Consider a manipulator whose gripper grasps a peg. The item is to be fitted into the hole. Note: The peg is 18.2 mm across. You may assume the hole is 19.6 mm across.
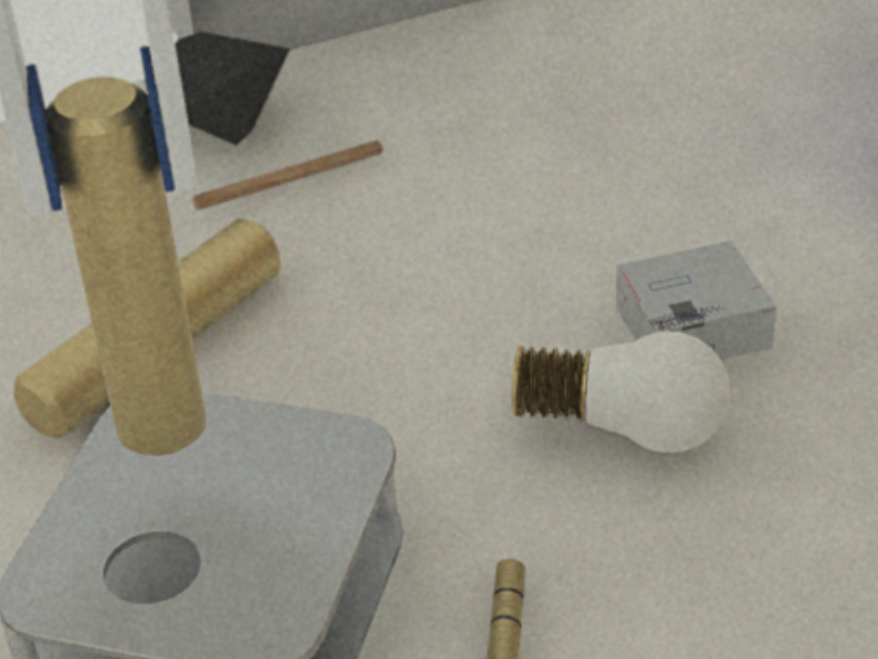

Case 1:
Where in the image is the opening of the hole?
(152, 566)
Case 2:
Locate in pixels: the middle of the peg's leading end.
(163, 431)
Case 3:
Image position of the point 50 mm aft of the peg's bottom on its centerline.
(122, 231)
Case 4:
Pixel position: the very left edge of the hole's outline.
(103, 578)
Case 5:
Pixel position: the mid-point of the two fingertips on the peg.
(111, 179)
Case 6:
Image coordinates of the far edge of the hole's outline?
(145, 533)
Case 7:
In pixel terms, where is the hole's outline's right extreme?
(200, 555)
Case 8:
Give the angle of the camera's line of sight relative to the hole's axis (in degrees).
44 degrees
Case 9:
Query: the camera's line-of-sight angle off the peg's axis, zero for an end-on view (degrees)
49 degrees
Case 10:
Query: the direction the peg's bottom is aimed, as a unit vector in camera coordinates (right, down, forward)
[0.07, 0.79, 0.62]
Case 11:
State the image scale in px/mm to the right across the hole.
5.1
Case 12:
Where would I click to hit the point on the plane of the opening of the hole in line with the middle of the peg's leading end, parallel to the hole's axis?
(176, 496)
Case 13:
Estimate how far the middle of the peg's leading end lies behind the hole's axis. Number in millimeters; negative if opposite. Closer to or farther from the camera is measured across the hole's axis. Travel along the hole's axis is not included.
+18.3
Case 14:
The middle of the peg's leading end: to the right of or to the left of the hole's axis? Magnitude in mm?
right, 7.7 mm
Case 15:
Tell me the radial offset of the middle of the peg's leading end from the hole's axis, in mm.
19.9 mm
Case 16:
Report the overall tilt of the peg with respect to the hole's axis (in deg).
0 degrees
